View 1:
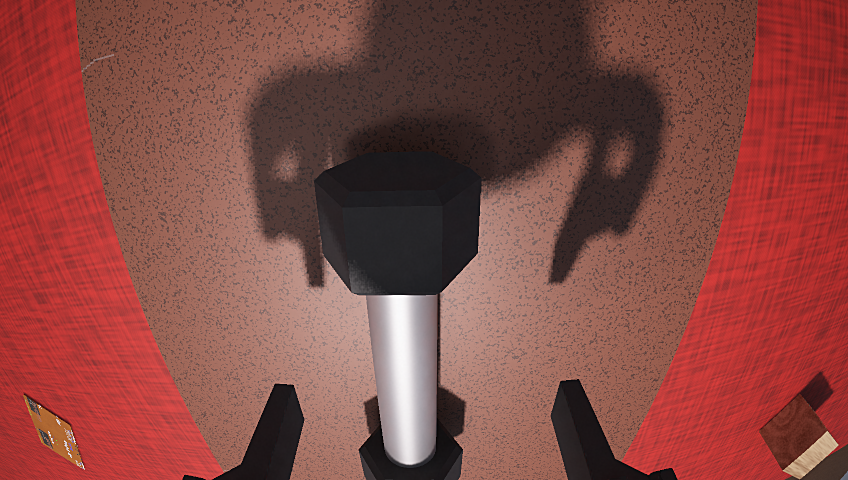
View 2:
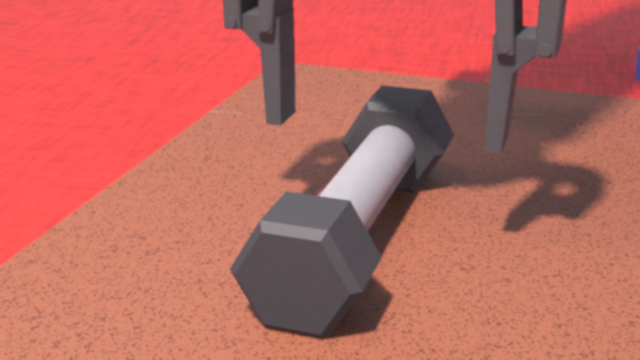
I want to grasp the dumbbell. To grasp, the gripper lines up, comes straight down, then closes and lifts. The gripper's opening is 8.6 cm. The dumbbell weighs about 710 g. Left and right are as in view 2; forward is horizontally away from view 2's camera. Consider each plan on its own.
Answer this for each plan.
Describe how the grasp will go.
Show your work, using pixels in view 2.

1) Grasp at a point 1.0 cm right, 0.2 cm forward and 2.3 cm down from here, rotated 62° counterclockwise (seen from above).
Open fingertips: (335, 208) and (470, 152)
Their height above the table: 2.4 cm
Way in: a finger hits the dumbbell at (335, 197).
Answer: A finger hits the dumbbell on the way in.

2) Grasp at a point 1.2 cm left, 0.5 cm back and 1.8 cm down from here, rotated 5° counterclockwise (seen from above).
Open fingertips: (257, 164) and (458, 184)
Their height above the table: 2.9 cm
Way in: clear.
The fingers overlap it by 0.5 cm from their tips.
They meet a corner or a slope.
That's too steep for friction to hold.
Answer: It slips out of the fingers as they lift.

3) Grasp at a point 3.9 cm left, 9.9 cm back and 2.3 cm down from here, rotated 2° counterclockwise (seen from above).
Open fingertips: (165, 282) and (410, 319)
Their height above the table: 2.4 cm
Way in: clear.
Between the pads: nothing. They close 0.5 cm to the side of it.
Answer: The fingers miss it, and close on air.
